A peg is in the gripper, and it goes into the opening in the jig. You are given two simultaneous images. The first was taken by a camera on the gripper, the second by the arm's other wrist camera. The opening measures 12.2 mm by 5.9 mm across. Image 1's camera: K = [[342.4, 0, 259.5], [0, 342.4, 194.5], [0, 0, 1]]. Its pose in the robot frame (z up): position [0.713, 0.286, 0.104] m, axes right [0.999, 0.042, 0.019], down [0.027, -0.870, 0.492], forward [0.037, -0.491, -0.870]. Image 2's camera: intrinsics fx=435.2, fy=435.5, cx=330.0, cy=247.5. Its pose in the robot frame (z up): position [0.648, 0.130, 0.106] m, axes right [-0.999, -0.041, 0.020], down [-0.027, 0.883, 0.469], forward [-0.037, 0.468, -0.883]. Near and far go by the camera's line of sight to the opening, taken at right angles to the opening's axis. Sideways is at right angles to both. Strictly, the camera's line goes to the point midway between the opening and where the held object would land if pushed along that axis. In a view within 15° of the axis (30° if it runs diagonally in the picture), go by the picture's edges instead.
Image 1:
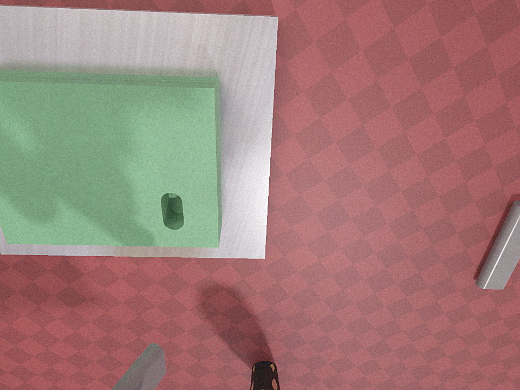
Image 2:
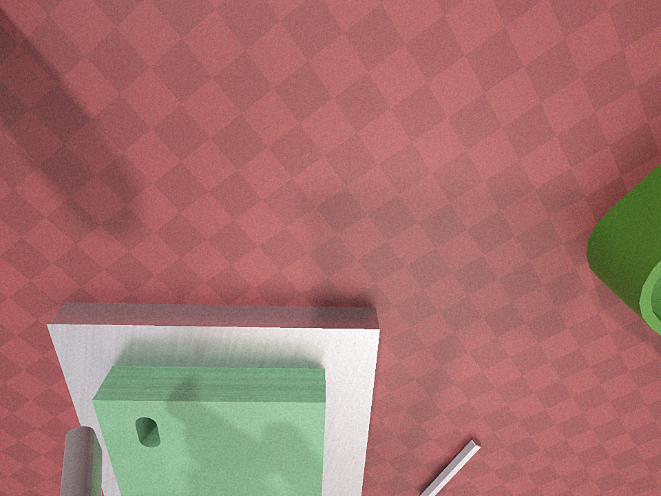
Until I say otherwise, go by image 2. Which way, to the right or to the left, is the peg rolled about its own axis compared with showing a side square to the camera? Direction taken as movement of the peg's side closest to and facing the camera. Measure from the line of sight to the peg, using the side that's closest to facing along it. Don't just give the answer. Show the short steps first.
Across its tip, its midline runs from [70, 448] to [98, 440]
Square to the camera, that would run from [70, 446] to [98, 442]
So it's rolled about 15° to the left
=> left

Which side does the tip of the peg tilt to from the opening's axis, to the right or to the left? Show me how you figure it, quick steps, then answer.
Tip at [84, 444]
10 mm back along its center line: [81, 493]
If it were straight, that would be at [57, 494]
The difference has a component of 22.2 px to the right
At about 6.05 px/mm, that's 22.2 / 6.05 = 3.7 mm
Its back end leans asin(3.7 / 10) = 22° that way, so its tip points to the left
=> left

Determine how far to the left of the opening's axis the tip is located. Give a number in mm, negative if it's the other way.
11.5

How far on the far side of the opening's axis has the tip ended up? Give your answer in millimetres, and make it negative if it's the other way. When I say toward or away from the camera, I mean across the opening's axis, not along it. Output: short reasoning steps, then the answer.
Image 2: tip at [84, 444], opening at [148, 432]
Image 1: tip at [157, 359], opening at [172, 211]
Let g be the gap along the axis, d the offset away from image 2's camera, and s the offset to the right in image 2
s ≈ -11.5 mm
In image 2 it looks 5.0 mm out along the axis: 0.8 g + 0.59 d + 0.03 s = 5.0
In image 1 it looks 36.3 mm out along the axis: 0.57 g - 0.82 d - 0.07 s = 36.3
Solving: g = 25.5 mm, d = -25.5 mm
=> -25.5
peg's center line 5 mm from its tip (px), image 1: [144, 375]
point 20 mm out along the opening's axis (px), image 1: [154, 258]
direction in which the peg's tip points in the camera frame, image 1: [0.35, -0.37, 0.86]
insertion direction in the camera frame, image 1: [-0.02, -0.49, 0.87]
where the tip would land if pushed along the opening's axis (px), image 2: [134, 354]
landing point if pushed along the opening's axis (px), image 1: [176, 286]
